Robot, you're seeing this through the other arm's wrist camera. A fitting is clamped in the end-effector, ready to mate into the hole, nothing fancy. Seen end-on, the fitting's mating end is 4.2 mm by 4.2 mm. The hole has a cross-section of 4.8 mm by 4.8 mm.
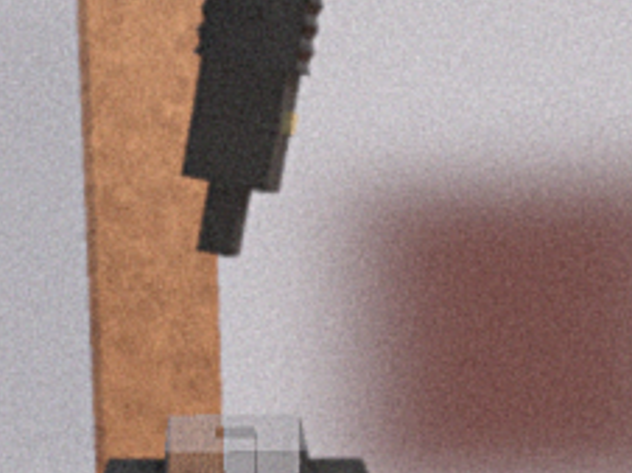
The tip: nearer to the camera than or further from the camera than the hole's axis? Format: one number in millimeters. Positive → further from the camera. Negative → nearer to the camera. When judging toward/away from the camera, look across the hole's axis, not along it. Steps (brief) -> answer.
Tip at (217, 253), hole at (235, 432)
Gap along the axis ≈ 21.0 mm
Pushed straight in, it lands at (218, 427)
Its miss has a component of 4.6 px further from the camera
Scale that way ≈ 2.19 px/mm
Offset = 4.6 / 2.19 = 2.1 mm
Final answer: 2.1

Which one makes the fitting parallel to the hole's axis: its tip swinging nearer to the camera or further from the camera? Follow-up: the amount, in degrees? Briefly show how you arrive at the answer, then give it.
If it were straight, the fitting would be seen about 82° from end-on
It's seen about 84° from end-on
Its back end leans 84 - 82 = 2° further from the camera, so its tip points nearer to the camera
Final answer: 2 deg further

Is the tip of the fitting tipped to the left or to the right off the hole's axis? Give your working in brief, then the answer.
Tip at (217, 253)
20 mm back along its center line: (249, 78)
If it were straight, that would be at (217, 75)
The difference has a component of 32.5 px to the right
At about 8.88 px/mm, that's 32.5 / 8.88 = 3.7 mm
Its back end leans asin(3.7 / 20) = 11° that way, so its tip points to the left
Final answer: left

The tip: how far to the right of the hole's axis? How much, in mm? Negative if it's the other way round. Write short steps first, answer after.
Tip at (217, 253), hole at (235, 432)
Gap along the axis ≈ 21.0 mm
Pushed straight in, it lands at (218, 427)
Its miss has a component of 16.4 px to the left
Scale that way ≈ 8.29 px/mm
Offset = 16.4 / 8.29 = 2.0 mm
Final answer: -2.0

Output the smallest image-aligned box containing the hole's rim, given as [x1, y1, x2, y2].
[215, 426, 255, 437]

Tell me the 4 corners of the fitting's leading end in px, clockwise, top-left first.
(195, 250), (206, 249), (239, 256), (229, 258)

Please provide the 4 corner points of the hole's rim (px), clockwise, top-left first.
(215, 426), (254, 426), (255, 437), (215, 437)

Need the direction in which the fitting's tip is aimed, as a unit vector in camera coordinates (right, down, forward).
[-0.18, 0.95, 0.25]

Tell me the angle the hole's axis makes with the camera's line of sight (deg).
75
